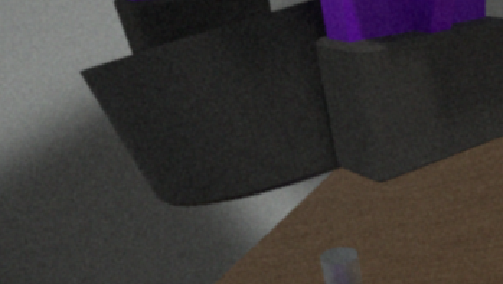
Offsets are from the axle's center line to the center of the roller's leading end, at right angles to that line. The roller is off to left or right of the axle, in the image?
Left
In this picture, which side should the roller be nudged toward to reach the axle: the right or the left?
It should be nudged toward the right.
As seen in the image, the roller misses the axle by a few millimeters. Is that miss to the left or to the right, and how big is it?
To the left, 1 mm
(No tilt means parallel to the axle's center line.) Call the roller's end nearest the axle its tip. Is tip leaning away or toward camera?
toward
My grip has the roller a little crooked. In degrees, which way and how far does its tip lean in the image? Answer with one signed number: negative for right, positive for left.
-13.0°
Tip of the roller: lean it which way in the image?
Left
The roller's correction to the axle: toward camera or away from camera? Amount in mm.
Toward camera, 5 mm.
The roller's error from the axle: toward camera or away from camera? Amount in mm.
Away from camera, 5 mm.
